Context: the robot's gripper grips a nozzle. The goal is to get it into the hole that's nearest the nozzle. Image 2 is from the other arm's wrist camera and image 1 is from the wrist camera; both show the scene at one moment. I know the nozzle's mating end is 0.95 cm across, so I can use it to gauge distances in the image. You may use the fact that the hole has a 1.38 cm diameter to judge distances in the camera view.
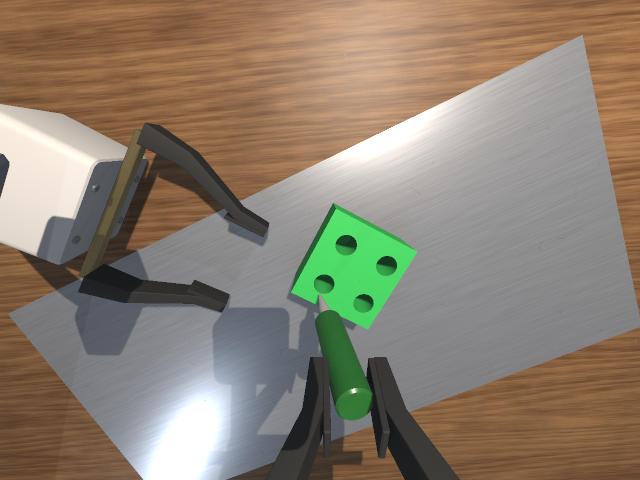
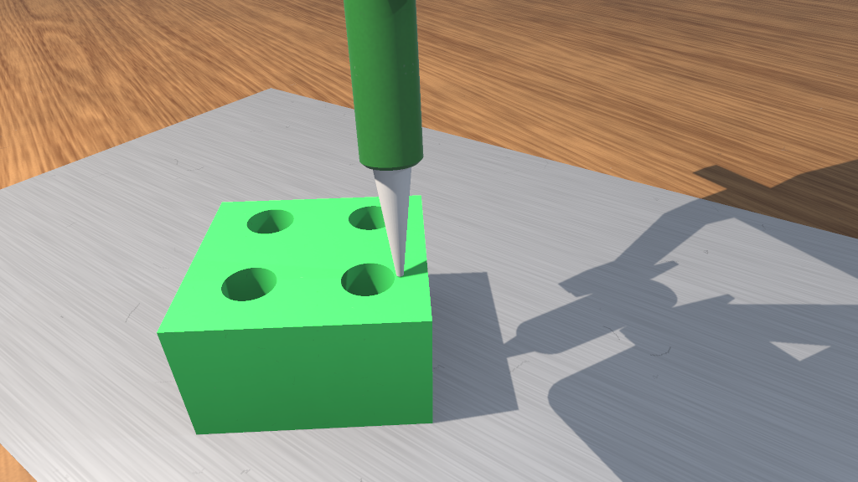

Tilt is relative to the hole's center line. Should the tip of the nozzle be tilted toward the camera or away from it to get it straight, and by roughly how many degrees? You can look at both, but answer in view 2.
Away from the camera, 10°
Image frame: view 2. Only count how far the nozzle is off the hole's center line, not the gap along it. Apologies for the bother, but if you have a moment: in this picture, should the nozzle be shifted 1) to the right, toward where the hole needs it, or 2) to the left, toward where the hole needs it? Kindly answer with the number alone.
2
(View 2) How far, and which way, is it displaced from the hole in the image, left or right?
8 mm right
